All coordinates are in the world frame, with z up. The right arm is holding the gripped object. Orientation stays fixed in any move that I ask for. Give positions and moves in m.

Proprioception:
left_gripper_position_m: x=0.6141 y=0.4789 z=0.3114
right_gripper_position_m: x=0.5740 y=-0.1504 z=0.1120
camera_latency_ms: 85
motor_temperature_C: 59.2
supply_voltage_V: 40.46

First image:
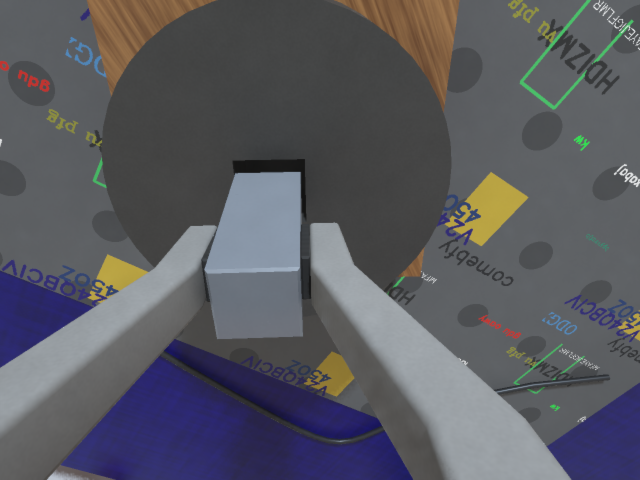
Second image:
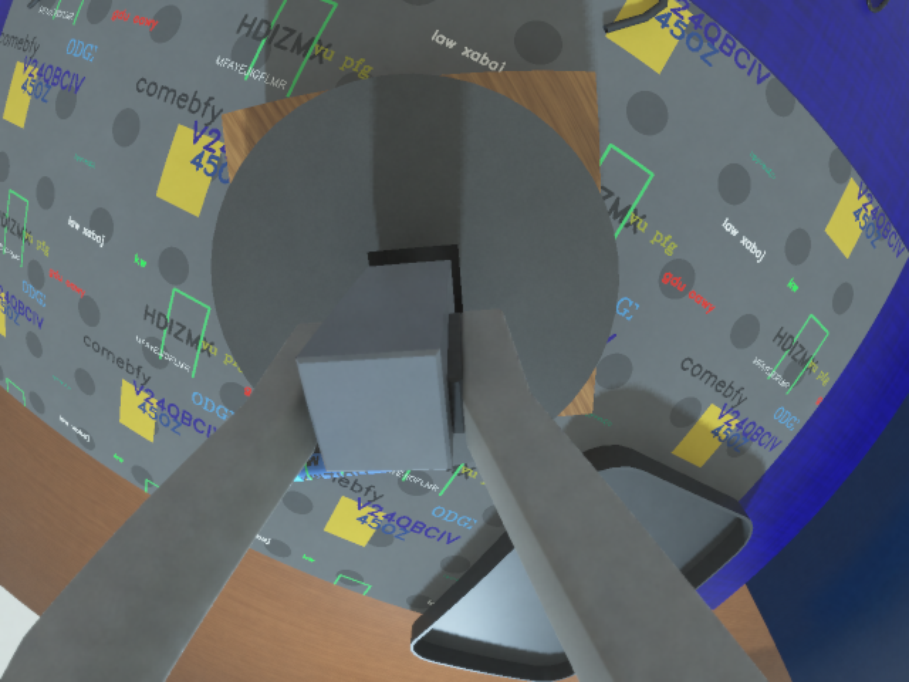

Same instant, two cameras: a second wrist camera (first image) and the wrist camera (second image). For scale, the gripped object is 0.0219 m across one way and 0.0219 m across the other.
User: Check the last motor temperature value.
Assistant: 59.2 C
